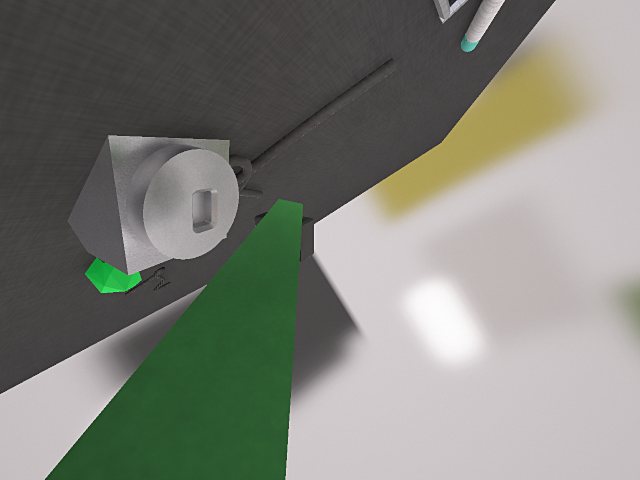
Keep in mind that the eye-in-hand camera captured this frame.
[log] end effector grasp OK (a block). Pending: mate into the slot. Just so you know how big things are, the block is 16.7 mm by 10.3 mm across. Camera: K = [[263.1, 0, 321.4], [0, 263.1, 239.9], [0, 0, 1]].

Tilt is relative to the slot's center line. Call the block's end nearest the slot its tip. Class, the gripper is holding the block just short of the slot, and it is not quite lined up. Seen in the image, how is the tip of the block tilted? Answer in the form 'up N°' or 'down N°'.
down 8°
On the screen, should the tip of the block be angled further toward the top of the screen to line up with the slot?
Yes
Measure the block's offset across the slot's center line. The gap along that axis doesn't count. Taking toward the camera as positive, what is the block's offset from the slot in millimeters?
-1 mm
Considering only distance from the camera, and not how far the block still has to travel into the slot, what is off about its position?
It is too far from the camera
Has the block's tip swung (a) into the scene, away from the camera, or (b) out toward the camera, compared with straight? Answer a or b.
a
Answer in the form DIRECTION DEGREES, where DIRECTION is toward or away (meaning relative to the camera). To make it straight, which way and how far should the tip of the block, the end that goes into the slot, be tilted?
toward 6
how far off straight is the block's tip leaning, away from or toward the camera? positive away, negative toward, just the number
+6°
